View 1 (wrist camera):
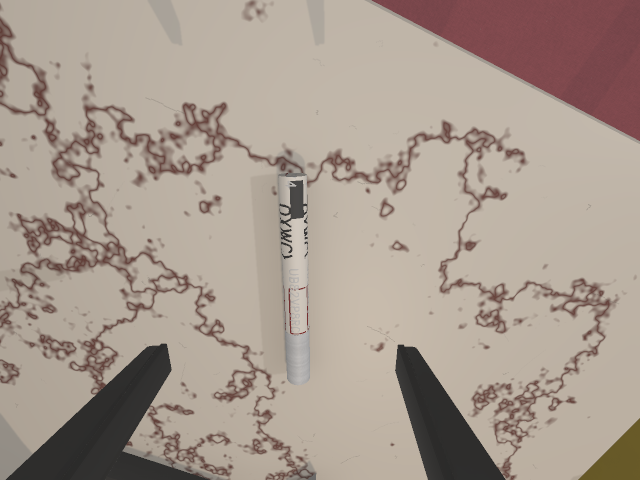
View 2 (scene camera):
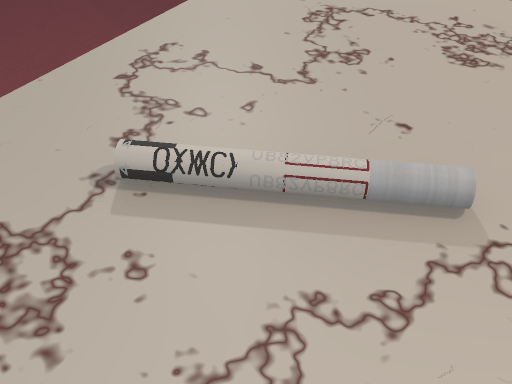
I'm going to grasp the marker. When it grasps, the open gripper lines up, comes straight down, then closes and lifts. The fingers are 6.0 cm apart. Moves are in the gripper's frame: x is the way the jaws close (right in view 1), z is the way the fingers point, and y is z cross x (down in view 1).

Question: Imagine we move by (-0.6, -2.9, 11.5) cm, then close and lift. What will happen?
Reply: It's held firmly, and lifts cleanly.

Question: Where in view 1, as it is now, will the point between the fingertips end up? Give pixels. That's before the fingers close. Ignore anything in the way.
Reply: (292, 179)

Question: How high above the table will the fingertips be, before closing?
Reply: 0.5 cm

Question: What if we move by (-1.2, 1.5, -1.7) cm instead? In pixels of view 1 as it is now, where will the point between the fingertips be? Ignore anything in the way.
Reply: (224, 458)

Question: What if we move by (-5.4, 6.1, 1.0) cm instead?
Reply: (142, 477)
